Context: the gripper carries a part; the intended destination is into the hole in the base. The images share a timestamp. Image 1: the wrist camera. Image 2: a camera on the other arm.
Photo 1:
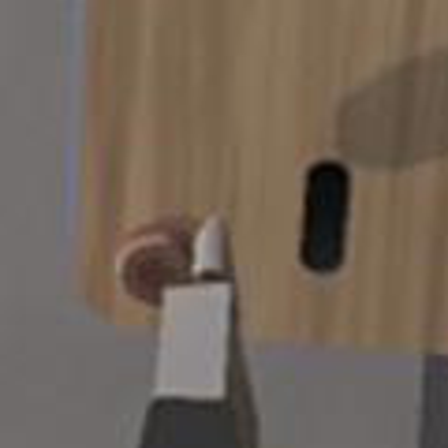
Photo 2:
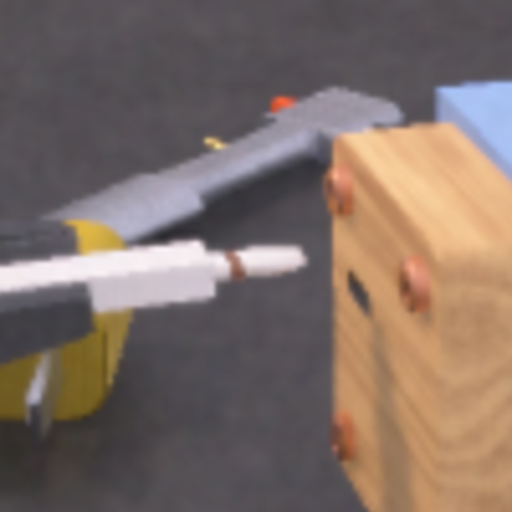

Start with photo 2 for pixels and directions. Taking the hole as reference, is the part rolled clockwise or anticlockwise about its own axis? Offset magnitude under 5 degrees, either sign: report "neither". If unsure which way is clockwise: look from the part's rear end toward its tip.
Anticlockwise
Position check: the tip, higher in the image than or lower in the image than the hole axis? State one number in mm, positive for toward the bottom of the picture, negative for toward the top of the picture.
-5
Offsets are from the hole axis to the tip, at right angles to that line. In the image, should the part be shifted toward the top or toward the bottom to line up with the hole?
Toward the bottom
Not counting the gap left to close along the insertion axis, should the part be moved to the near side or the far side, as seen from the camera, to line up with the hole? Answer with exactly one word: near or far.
far
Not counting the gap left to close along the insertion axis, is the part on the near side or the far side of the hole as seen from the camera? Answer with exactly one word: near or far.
near
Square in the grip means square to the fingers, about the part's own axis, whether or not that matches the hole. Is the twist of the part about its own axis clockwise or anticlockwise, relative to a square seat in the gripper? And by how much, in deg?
Anticlockwise, 12 degrees
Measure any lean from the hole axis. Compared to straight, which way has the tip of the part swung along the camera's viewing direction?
Toward the camera
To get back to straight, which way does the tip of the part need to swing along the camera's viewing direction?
Away from the camera
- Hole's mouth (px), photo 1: [325, 217]
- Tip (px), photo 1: [221, 243]
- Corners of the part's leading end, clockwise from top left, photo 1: [207, 215], [223, 214], [235, 270], [218, 271]
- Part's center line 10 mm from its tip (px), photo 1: [213, 362]
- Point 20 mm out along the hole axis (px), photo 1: [311, 426]
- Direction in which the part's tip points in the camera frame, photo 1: [0.02, -0.48, 0.87]
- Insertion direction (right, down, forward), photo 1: [0.05, -0.39, 0.92]
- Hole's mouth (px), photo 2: [359, 294]
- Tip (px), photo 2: [301, 257]
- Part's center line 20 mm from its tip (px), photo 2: [108, 280]
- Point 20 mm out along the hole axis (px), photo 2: [174, 318]
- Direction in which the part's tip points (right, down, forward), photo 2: [0.99, -0.14, 0.02]
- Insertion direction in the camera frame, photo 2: [0.98, -0.16, 0.13]
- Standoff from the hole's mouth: 7 mm
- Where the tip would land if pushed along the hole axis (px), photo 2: [365, 249]
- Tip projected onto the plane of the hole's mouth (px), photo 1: [230, 178]
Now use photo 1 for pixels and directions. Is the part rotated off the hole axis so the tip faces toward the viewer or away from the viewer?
Toward
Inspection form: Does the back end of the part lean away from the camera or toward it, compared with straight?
The back end leans 6° away from the camera.
